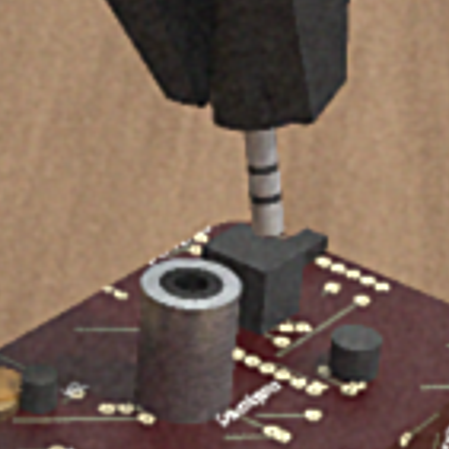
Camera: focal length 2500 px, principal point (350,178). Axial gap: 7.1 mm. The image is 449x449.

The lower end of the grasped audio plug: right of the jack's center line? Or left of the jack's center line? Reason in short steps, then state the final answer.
Lower end at (268,234), jack at (191,283)
Gap along the axis ≈ 7.1 mm
Pushed straight in, it lands at (263,290)
Its miss has a component of 72.5 px right
Scale that way ≈ 8.99 px/mm
Offset = 72.5 / 8.99 = 8.1 mm
Final answer: Right
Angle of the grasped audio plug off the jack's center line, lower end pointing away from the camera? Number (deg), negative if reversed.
-6
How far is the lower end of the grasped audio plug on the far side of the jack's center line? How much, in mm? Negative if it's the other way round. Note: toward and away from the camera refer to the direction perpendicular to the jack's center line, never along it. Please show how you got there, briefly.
Lower end at (268,234), jack at (191,283)
Gap along the axis ≈ 7.1 mm
Pushed straight in, it lands at (263,290)
Its miss has a component of 0.4 px closer to the camera
Scale that way ≈ 4.5 px/mm
Offset = 0.4 / 4.5 = 0.1 mm
Final answer: -0.1
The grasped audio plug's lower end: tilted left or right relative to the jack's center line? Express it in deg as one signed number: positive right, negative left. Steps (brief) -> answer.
Lower end at (268,234)
20 mm back along its center line: (253,62)
If it were straight, that would be at (284,70)
The difference has a component of 31.3 px left
At about 9.36 px/mm, that's 31.3 / 9.36 = 3.3 mm
Its tail end leans asin(3.3 / 20) = 9° that way, so its lower end points right
Final answer: 9
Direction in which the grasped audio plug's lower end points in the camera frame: [0.07, 0.93, 0.36]
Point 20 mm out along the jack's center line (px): (204,123)
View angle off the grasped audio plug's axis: 68 deg
